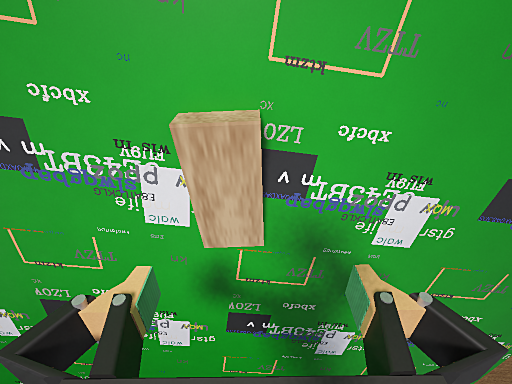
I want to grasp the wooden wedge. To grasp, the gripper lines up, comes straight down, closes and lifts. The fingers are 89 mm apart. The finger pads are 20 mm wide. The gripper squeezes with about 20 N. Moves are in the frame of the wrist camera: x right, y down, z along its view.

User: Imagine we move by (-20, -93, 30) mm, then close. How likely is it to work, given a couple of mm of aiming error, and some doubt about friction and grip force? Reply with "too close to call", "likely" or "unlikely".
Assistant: unlikely

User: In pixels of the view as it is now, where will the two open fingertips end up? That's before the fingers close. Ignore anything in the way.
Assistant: (142, 100) and (296, 100)

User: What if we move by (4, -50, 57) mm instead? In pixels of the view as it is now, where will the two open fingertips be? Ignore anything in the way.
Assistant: (194, 178) and (325, 178)
